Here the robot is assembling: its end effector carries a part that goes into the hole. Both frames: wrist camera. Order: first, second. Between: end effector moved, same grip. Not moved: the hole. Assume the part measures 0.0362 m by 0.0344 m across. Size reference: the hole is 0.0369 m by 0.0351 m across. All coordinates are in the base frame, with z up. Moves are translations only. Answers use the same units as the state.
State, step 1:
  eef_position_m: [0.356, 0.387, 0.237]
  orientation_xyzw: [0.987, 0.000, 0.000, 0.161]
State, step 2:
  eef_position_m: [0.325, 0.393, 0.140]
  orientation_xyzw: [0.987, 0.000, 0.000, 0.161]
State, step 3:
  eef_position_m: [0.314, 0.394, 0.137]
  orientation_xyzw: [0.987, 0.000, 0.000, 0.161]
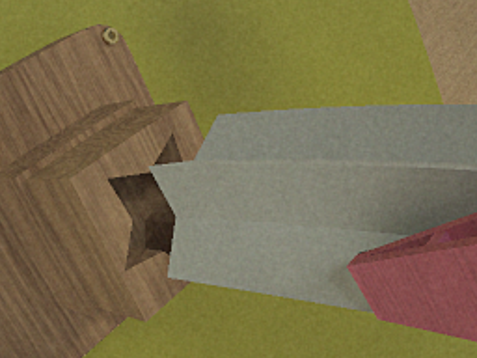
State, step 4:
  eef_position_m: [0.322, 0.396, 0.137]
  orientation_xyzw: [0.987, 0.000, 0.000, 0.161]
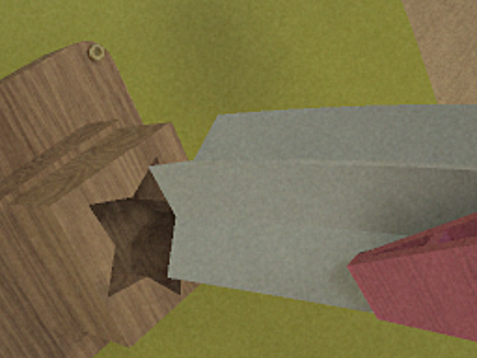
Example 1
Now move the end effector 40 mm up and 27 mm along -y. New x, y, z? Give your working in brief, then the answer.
Now at [0.322, 0.396, 0.137]
Move by [0.000, -0.027, 0.040]
x: 0.322 + 0.000 = 0.322
y: 0.396 - 0.027 = 0.369
z: 0.137 + 0.040 = 0.177
Answer: [0.322, 0.369, 0.177]
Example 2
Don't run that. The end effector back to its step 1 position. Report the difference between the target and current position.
[0.034, -0.009, 0.100]
